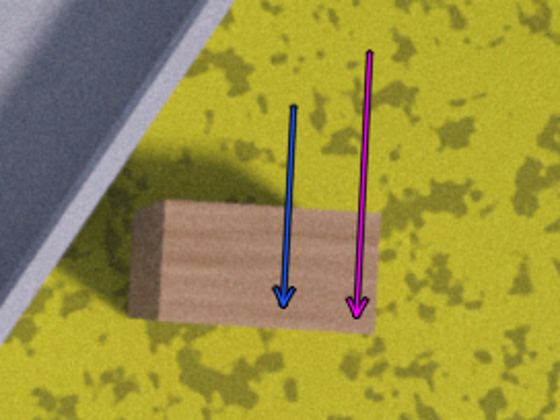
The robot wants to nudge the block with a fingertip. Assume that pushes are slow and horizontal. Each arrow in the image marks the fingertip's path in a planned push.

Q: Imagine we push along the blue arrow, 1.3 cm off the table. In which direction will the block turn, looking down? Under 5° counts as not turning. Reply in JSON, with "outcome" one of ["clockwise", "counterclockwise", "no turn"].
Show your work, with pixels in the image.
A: The push goes from (293, 107) to (283, 305).
In the image, it goes mostly down.
The center of mass is at (245, 269). Projected to the push's height, it's at (240, 269).
The push's line passes right of the center of mass.
Pushing down, right of the center of mass, turns it clockwise.
Answer: {"outcome": "clockwise"}
